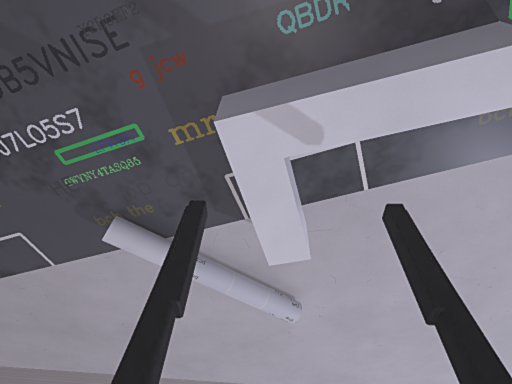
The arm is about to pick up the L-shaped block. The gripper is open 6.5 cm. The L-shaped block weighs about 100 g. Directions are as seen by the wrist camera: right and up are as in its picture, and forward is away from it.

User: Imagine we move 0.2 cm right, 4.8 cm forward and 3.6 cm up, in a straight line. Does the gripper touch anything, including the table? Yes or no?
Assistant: Yes

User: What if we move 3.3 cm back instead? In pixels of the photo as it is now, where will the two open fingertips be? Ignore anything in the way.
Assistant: [188, 214] and [433, 218]
